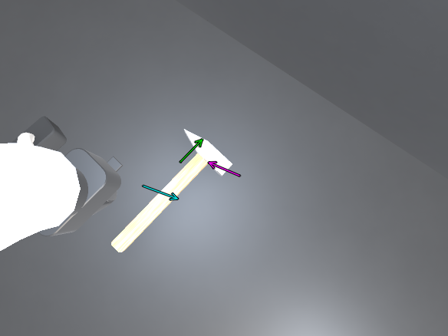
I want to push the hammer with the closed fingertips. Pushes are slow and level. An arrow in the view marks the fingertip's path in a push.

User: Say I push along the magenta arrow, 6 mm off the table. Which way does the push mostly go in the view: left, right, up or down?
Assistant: left

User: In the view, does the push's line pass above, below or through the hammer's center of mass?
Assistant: Through it

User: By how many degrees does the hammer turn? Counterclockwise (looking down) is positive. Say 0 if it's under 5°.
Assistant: 0
